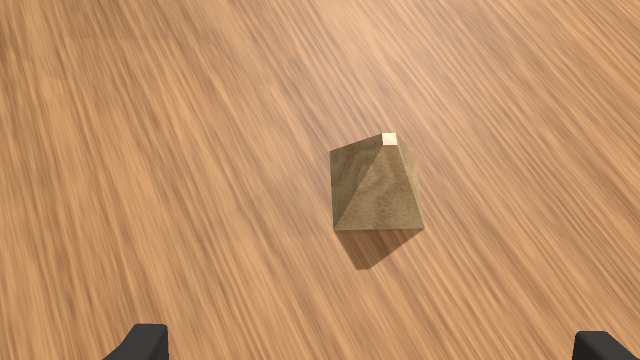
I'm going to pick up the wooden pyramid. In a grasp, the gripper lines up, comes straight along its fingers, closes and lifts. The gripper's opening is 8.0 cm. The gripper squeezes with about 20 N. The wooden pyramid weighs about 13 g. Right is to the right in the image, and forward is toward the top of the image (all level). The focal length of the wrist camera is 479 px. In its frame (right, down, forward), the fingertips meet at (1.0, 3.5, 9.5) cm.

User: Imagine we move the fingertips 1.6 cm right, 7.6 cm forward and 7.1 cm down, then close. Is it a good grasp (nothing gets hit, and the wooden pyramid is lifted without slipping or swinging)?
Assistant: Yes

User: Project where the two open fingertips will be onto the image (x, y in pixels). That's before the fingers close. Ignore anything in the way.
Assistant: (282, 181) and (479, 186)

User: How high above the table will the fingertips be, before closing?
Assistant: 1.3 cm

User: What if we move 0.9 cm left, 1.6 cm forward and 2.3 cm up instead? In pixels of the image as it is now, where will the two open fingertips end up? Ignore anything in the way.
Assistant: (95, 232) and (563, 242)

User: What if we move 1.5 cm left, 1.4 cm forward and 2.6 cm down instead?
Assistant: (146, 308) and (452, 313)

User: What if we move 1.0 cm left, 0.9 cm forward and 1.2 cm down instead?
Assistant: (144, 317) and (492, 322)
